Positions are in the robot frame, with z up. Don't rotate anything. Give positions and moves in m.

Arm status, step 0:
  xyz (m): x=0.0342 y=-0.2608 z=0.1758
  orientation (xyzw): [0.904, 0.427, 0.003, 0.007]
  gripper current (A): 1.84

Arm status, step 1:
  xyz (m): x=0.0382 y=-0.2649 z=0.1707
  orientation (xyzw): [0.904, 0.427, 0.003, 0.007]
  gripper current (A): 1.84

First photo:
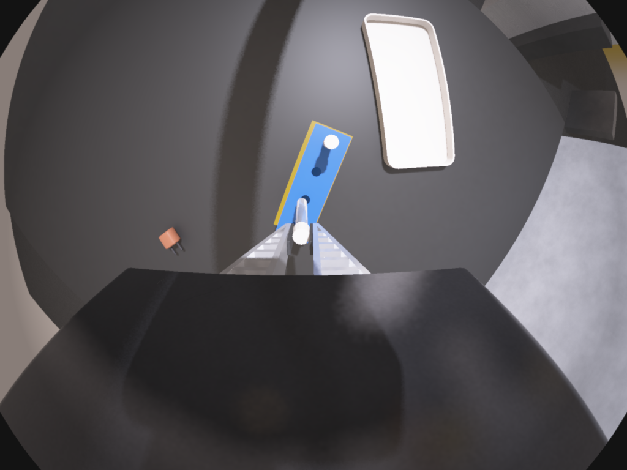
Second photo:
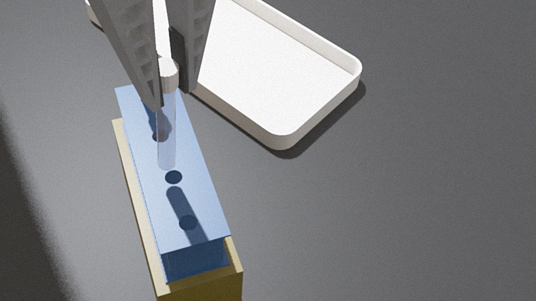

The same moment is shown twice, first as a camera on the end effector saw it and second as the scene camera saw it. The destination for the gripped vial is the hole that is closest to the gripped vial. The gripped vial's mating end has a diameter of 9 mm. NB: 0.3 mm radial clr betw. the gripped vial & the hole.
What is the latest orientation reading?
[0.904, 0.427, 0.003, 0.007]
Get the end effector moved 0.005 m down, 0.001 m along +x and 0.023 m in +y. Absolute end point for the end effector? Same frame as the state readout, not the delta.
x=0.0392 y=-0.2419 z=0.1657
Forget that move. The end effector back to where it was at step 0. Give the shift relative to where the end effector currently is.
x=-0.0040 y=0.0041 z=0.0051
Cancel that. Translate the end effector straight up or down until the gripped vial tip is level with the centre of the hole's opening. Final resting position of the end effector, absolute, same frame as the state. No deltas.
x=0.0382 y=-0.2649 z=0.1572
